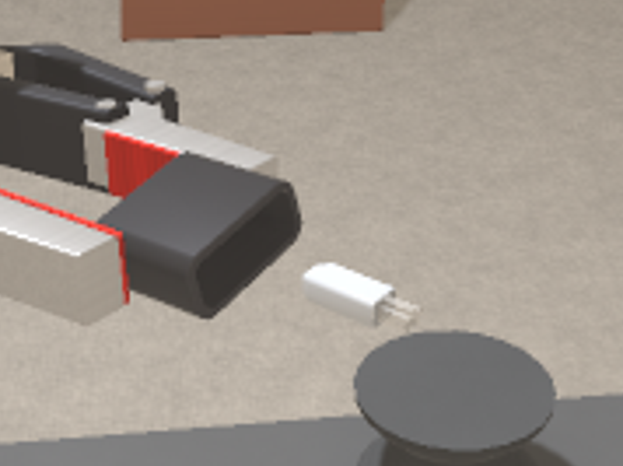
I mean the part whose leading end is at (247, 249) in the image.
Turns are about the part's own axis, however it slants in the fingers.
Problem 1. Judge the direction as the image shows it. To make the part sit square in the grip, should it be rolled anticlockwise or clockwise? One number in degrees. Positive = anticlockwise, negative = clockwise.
-14

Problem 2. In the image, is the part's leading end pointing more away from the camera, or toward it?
toward
